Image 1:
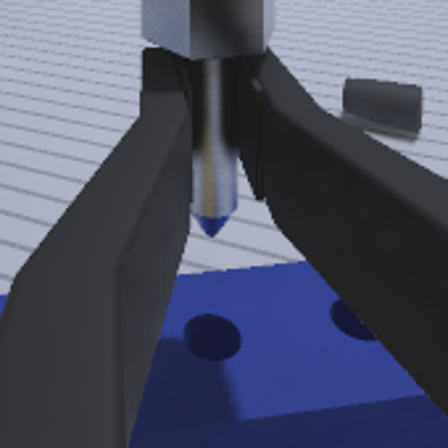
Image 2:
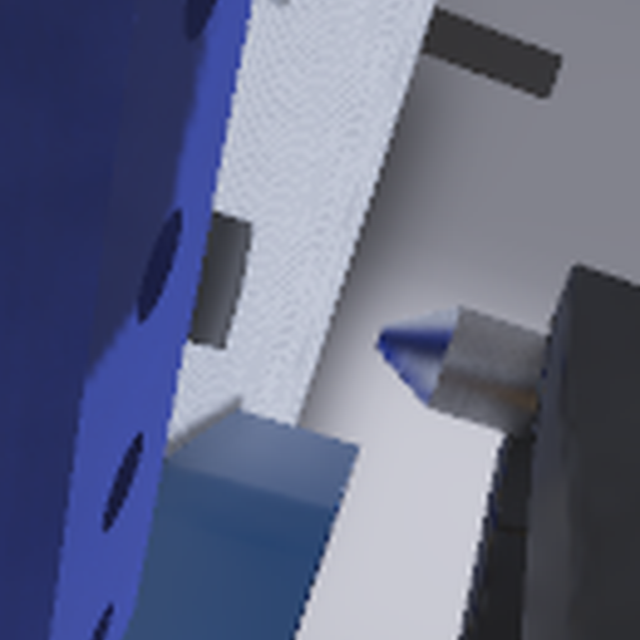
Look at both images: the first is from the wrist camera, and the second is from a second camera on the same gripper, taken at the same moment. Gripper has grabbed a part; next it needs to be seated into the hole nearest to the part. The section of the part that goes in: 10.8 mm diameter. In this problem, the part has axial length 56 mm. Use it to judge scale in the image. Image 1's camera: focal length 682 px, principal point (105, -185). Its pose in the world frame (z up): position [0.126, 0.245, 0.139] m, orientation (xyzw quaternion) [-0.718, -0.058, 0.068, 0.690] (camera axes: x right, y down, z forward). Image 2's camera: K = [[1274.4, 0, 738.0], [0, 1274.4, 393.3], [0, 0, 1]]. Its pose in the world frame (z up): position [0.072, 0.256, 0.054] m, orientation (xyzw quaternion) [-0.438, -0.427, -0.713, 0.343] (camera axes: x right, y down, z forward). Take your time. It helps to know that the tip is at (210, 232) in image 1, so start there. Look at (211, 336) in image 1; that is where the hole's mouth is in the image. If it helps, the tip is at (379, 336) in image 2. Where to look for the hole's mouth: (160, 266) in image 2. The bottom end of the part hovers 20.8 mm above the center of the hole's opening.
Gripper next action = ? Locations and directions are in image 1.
It's lined up and straight, so push it straight in.
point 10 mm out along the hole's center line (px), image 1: (211, 286)
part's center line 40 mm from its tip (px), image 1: (208, 30)
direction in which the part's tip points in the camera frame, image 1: [0.02, 1.00, 0.04]
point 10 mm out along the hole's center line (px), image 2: (268, 300)
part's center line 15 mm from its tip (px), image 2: (525, 383)
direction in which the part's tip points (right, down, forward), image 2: [-0.92, -0.31, -0.25]
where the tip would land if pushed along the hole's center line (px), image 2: (161, 265)
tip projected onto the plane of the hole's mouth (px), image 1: (212, 335)
